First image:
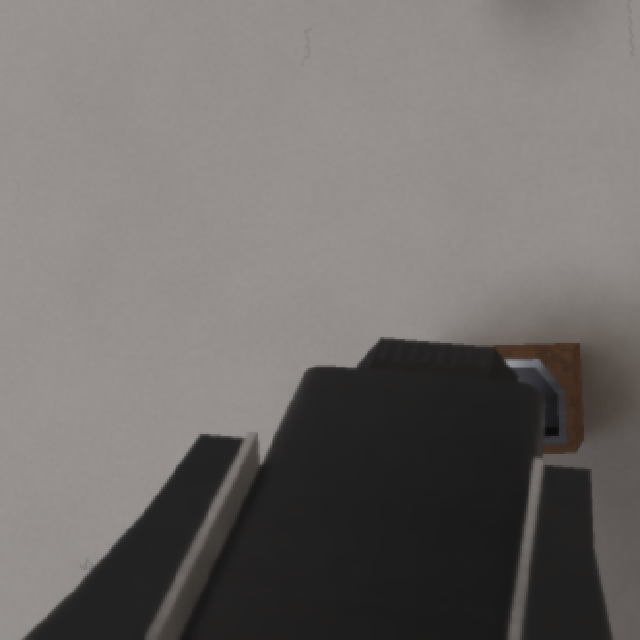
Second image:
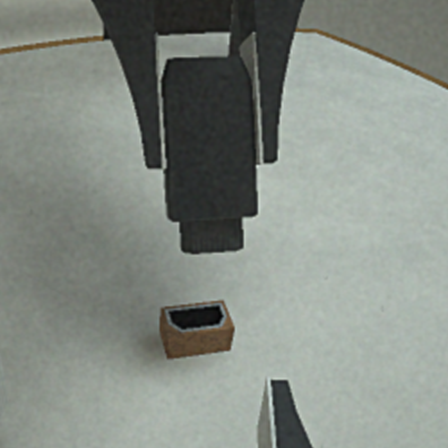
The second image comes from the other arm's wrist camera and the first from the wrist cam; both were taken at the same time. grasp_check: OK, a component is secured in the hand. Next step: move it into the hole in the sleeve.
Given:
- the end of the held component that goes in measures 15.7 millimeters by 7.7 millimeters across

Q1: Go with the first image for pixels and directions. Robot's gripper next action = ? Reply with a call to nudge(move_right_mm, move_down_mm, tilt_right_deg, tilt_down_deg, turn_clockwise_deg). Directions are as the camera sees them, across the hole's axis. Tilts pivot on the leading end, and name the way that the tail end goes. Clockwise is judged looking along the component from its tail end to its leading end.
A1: nudge(0.1, 6.5, -1, -28, -8)
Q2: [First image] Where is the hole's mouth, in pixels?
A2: (490, 403)
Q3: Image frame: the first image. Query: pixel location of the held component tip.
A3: (438, 374)
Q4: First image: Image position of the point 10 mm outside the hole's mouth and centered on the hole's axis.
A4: (476, 414)
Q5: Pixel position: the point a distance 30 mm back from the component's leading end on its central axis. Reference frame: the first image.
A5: (373, 597)
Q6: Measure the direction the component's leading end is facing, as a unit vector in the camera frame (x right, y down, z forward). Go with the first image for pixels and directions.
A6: [0.10, -0.42, 0.90]
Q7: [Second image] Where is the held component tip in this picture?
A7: (212, 250)
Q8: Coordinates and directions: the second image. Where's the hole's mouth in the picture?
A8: (197, 317)
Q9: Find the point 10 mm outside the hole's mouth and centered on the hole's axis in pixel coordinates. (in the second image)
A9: (200, 293)
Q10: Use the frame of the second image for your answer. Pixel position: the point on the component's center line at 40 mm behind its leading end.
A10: (204, 91)
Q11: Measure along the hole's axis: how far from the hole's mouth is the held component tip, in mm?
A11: 30.8 mm
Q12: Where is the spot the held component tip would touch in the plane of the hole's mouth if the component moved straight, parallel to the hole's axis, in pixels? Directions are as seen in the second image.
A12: (202, 333)
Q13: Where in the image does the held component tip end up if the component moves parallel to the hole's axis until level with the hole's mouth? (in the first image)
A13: (489, 349)
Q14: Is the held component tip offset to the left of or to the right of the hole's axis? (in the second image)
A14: Right
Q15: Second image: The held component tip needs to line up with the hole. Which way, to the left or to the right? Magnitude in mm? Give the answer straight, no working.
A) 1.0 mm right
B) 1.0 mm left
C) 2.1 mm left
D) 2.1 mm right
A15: C
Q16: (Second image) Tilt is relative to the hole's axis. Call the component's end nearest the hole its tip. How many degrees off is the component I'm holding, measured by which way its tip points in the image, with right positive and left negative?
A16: 9°
